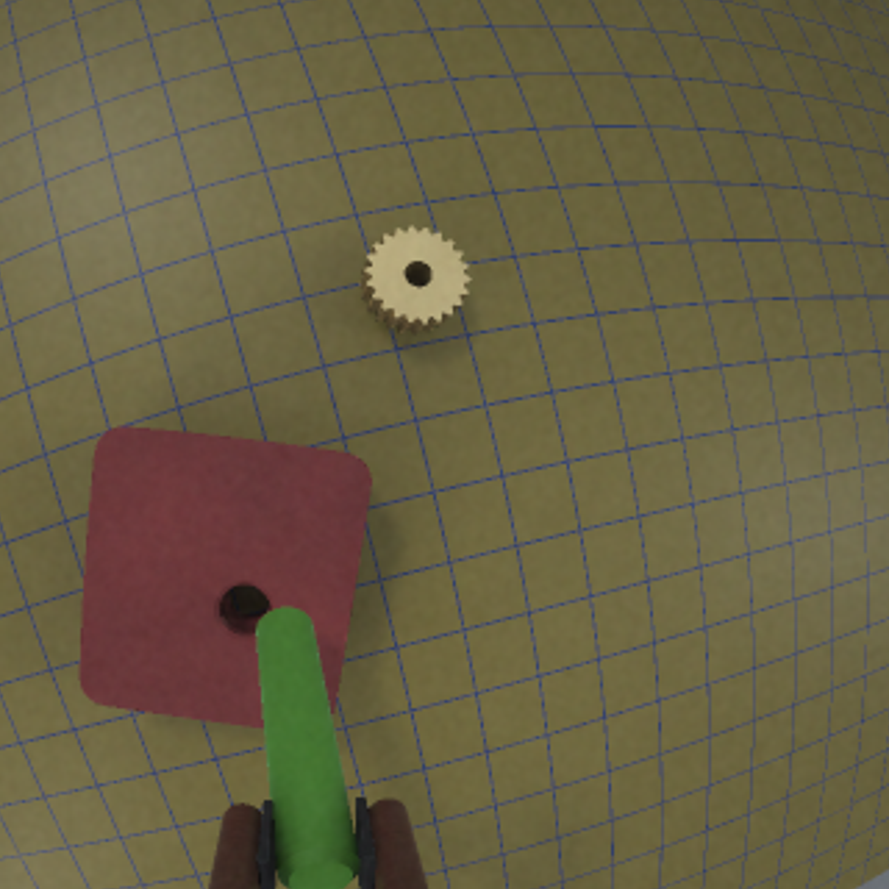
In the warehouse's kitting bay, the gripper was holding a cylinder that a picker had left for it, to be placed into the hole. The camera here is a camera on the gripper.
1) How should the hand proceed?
Tilt the cylinder's rear end 6 degrees left and 20 degrees up in the image, pivoting on its leading end. Move the cylinder 13.8 mm left and 0.5 mm down in the image. Then guide it straight in.
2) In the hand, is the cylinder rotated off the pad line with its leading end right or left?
left
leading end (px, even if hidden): (284, 627)
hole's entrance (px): (244, 611)
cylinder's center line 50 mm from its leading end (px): (301, 749)
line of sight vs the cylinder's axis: 36 degrees
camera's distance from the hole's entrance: 21.7 cm
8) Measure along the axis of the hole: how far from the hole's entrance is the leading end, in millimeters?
Hard to tell from nearly end-on: roughly 19 to 42 mm. A side view would help.
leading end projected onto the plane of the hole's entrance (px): (286, 609)
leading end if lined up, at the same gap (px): (237, 629)
